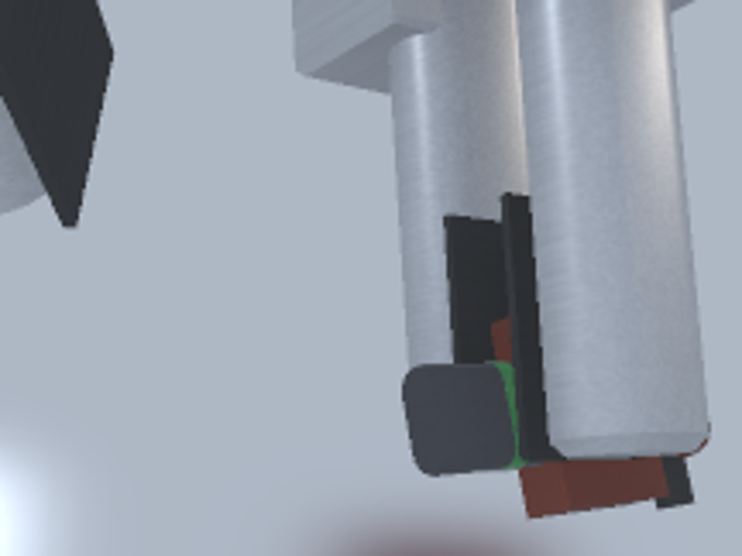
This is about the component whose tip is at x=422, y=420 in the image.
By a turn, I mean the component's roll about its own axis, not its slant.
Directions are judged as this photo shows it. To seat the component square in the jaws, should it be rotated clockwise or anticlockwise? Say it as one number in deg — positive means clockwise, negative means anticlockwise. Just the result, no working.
+7

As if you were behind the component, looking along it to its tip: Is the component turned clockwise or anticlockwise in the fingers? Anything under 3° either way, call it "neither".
clockwise

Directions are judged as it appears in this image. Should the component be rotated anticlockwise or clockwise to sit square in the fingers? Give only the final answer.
clockwise

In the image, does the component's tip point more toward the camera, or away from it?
toward
